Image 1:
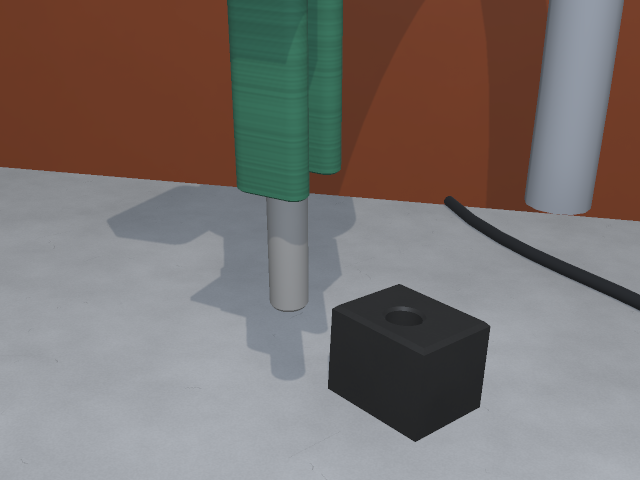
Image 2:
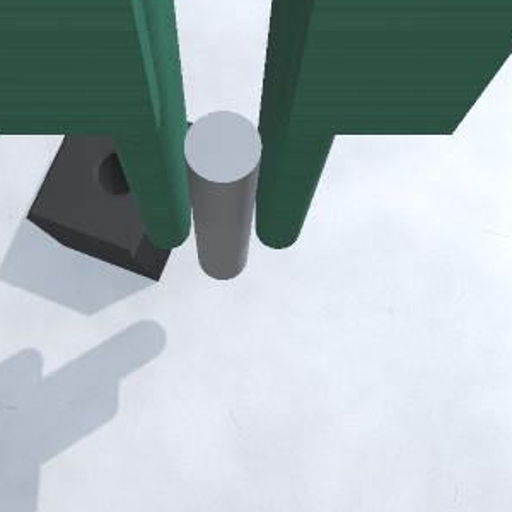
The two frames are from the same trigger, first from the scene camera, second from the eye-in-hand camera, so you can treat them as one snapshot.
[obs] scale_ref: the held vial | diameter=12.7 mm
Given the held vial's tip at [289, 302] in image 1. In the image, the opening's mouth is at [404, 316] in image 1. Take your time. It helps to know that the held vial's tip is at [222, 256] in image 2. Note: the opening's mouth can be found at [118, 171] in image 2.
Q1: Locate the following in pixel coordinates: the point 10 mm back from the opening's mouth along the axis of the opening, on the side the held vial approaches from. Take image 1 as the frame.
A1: [406, 290]
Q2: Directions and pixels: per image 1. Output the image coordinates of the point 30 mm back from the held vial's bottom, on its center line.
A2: [287, 220]
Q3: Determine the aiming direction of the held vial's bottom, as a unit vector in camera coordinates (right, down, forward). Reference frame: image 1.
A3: [0.00, 0.88, 0.47]
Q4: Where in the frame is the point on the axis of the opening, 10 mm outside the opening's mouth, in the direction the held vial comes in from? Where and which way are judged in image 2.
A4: [109, 159]
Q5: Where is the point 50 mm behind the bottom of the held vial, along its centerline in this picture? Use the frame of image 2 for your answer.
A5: [222, 192]
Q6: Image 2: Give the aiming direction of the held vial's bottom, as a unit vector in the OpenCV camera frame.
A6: [0.00, 0.30, 0.96]
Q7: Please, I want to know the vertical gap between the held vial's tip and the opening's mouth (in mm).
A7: 10.8 mm
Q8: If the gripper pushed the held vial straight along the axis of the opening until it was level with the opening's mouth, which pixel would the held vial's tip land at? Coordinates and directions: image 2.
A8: [228, 266]
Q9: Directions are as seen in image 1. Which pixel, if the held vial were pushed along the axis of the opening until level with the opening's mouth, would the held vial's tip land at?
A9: [288, 332]
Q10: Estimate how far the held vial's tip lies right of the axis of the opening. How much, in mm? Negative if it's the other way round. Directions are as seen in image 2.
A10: 31.9
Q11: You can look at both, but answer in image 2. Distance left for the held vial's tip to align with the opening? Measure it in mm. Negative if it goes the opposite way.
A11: 31.9
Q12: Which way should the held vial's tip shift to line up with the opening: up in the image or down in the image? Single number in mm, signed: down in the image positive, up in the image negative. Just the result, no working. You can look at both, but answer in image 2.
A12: -29.1
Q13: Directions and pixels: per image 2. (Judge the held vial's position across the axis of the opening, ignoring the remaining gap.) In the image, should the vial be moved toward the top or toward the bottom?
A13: Top
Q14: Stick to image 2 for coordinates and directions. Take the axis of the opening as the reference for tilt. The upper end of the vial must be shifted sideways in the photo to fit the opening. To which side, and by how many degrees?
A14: Left, 7°
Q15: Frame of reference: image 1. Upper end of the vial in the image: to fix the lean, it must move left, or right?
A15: right
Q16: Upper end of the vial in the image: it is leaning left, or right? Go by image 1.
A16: left
